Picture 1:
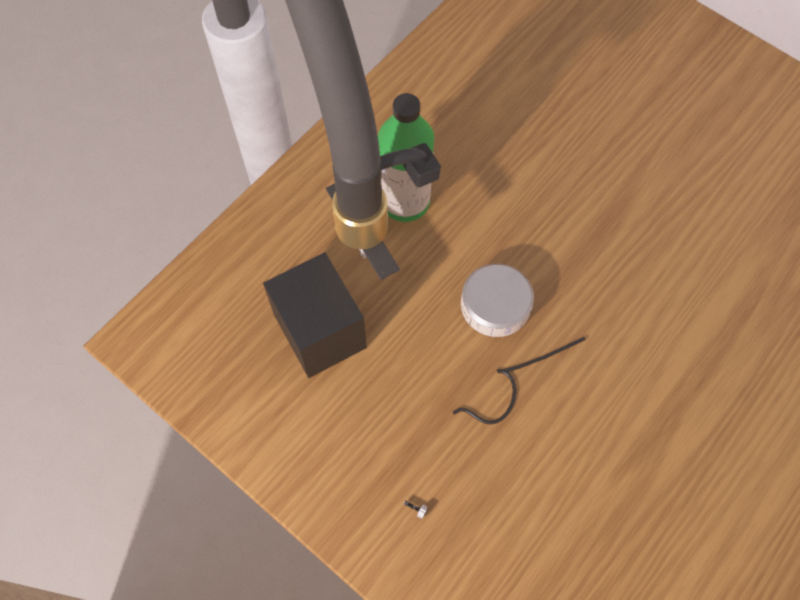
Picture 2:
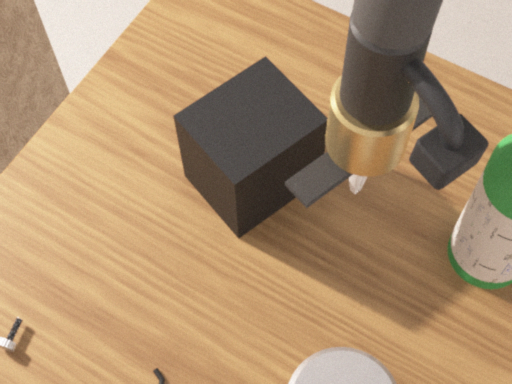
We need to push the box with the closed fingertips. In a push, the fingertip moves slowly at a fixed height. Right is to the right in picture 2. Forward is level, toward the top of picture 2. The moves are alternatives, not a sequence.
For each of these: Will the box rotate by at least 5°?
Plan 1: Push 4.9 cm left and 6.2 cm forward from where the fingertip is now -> Yes.
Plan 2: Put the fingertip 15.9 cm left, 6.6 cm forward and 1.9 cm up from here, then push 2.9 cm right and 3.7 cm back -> Yes.
